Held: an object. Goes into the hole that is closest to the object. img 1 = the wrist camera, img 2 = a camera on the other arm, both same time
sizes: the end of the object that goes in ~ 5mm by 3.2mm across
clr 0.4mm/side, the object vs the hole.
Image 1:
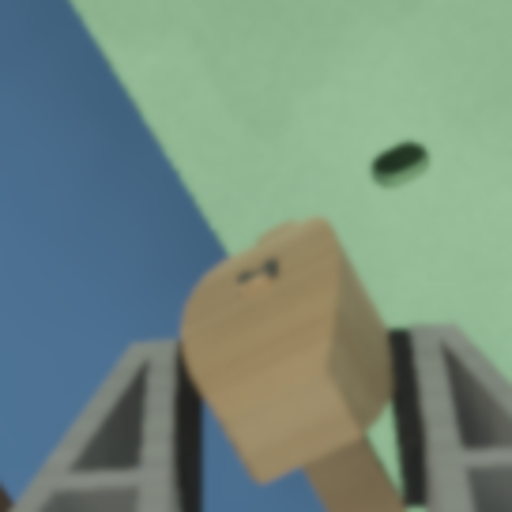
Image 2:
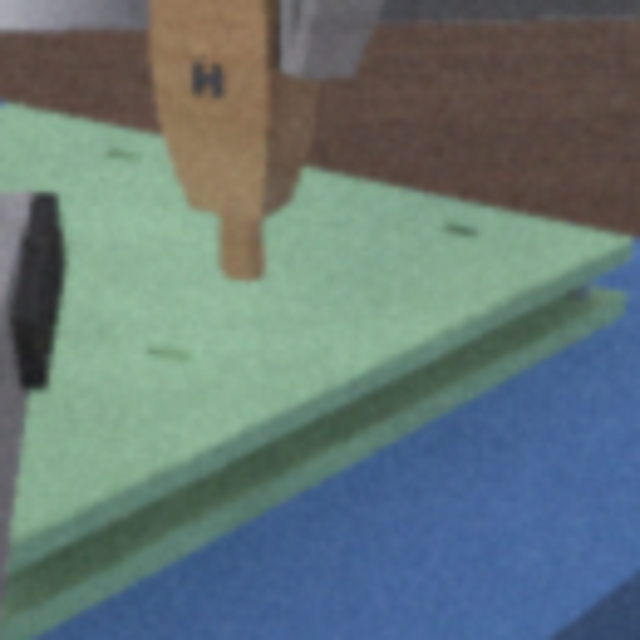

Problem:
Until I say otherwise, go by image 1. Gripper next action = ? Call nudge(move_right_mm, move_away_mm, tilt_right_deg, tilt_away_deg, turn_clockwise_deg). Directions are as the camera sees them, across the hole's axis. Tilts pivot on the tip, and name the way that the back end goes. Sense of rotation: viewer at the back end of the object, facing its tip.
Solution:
nudge(11.4, -0.5, 0, 7, -1)

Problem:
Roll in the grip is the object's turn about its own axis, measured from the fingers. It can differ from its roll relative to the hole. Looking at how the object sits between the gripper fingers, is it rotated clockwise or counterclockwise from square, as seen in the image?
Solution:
Counterclockwise

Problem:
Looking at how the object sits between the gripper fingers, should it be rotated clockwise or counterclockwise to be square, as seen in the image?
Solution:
Clockwise
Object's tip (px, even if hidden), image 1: (283, 239)
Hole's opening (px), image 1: (400, 165)
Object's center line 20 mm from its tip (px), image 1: (287, 316)
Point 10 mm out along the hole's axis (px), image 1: (407, 209)
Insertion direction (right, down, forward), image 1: [0.05, -0.49, 0.87]
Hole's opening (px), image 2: (171, 353)
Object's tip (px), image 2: (243, 276)
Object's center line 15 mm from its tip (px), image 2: (238, 141)
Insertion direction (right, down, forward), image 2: [-0.06, 0.96, 0.28]
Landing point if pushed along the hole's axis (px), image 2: (235, 384)
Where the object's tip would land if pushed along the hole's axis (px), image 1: (280, 184)

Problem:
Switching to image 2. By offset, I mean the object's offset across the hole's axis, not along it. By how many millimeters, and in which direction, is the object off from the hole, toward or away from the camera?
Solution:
8.9 mm toward the camera

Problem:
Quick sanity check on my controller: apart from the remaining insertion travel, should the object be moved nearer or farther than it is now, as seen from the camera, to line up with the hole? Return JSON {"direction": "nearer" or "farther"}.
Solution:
{"direction": "farther"}

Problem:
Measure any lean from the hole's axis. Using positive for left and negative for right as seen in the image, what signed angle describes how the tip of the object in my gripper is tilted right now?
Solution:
-6°

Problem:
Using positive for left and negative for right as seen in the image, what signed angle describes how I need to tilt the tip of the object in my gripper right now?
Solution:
6°

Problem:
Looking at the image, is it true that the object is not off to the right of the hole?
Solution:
No
